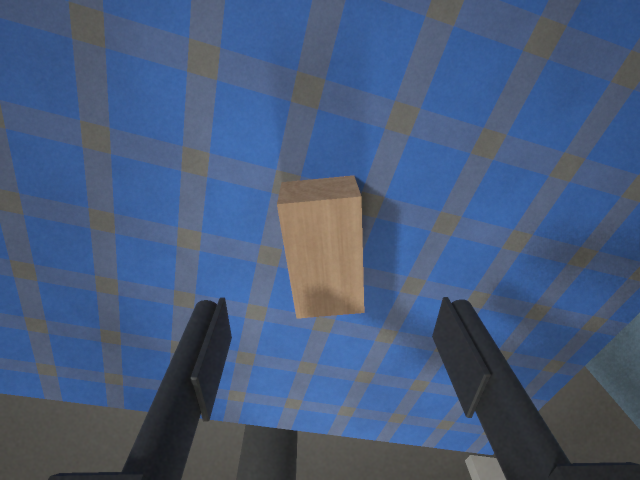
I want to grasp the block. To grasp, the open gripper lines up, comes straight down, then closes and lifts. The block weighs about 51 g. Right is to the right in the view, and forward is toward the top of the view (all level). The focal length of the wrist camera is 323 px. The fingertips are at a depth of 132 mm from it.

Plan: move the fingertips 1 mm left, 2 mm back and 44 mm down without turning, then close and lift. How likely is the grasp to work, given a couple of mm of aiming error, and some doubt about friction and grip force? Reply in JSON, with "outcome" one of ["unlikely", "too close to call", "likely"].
{"outcome": "too close to call"}

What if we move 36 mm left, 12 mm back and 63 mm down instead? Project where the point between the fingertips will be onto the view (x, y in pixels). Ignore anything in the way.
(266, 257)

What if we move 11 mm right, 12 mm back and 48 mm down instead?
(347, 271)

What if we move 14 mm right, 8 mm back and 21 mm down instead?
(361, 298)

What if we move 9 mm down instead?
(332, 301)

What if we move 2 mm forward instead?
(334, 313)

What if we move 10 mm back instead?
(333, 334)

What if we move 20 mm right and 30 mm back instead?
(376, 365)
